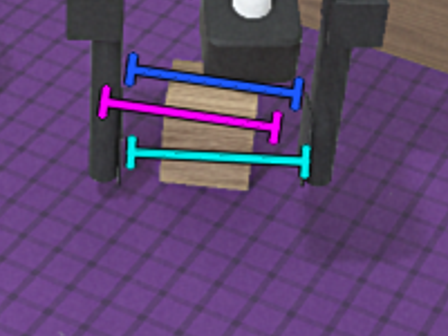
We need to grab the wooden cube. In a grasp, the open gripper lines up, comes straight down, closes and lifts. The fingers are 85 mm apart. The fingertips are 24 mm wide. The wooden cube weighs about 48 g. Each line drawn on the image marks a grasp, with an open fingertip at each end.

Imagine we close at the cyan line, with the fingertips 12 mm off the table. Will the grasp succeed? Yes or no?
Yes
